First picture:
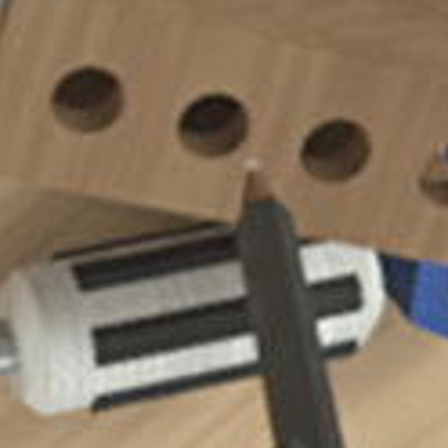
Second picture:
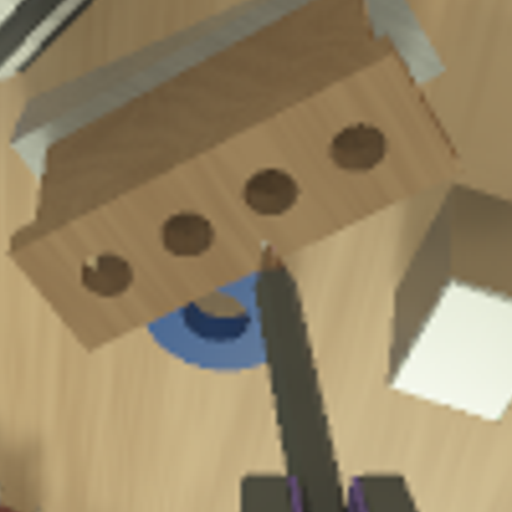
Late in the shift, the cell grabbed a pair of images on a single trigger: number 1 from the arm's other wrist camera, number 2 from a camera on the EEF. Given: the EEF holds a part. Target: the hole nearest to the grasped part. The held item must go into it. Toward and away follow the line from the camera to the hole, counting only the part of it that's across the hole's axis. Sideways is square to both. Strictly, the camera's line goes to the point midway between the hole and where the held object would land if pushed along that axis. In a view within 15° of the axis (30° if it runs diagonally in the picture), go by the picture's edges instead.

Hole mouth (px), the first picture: [213, 126]
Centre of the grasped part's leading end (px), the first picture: [251, 161]
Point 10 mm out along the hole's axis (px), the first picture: [227, 162]
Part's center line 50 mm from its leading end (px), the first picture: [299, 400]
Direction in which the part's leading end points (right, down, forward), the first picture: [0.00, -0.50, 0.87]
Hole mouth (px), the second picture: [270, 192]
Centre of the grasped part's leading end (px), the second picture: [266, 241]
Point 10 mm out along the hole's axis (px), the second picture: [273, 224]
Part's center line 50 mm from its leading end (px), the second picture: [301, 417]
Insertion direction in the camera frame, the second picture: [0.04, -0.57, 0.82]
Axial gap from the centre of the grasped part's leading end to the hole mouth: 11 mm
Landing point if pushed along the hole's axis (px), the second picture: [263, 204]
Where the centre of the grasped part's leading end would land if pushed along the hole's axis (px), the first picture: [234, 120]

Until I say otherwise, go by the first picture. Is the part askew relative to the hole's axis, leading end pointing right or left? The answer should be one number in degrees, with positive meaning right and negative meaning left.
5

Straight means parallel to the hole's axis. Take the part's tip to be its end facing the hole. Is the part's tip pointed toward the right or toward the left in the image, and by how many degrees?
Toward the right, 5°

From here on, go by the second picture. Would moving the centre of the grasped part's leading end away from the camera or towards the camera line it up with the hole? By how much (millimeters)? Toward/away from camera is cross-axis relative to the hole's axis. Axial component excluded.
Towards, 2 mm

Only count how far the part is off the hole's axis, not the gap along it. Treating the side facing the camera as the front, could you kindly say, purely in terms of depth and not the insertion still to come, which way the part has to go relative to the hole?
Toward the front

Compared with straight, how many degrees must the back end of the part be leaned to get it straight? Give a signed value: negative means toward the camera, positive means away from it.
+4°
